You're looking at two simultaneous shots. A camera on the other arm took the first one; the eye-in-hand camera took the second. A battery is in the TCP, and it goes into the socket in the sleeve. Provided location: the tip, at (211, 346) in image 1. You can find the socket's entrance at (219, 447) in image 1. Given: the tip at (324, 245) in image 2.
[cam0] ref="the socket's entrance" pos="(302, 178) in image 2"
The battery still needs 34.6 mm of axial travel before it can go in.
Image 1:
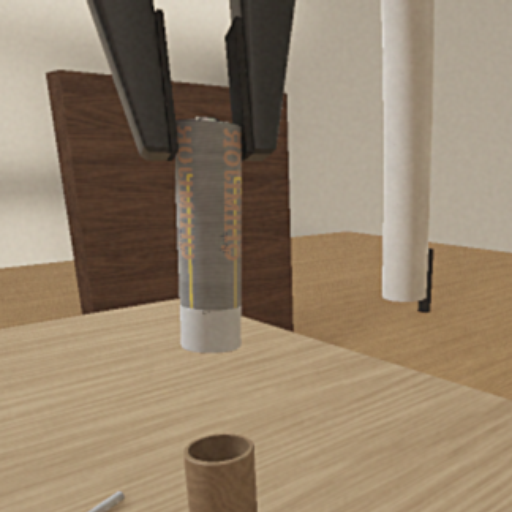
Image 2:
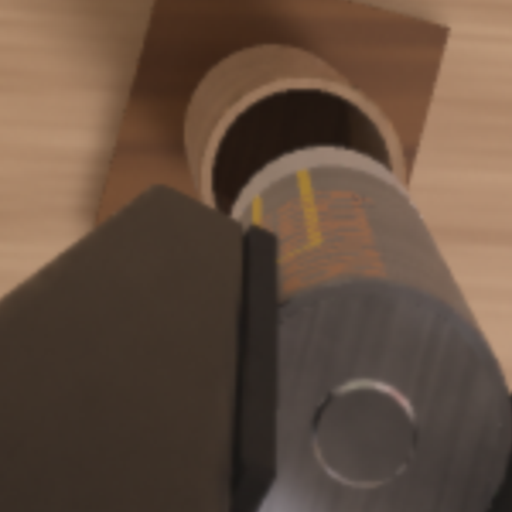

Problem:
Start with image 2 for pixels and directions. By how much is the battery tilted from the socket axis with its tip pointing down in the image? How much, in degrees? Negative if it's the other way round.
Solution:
0.1

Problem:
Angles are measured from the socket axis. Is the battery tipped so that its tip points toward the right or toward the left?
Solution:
Its tip points toward the right.

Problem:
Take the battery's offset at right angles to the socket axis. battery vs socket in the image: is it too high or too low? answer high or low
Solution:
low

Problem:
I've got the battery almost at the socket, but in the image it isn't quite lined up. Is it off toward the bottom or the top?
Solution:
bottom

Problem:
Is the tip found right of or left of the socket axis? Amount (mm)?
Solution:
1.1 mm left
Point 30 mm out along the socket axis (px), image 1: (212, 362)
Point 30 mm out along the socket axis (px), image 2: (331, 223)
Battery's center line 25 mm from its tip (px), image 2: (336, 298)
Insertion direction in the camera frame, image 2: [-0.09, -0.02, 1.00]
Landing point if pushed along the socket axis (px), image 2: (292, 190)
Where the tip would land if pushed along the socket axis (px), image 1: (219, 445)
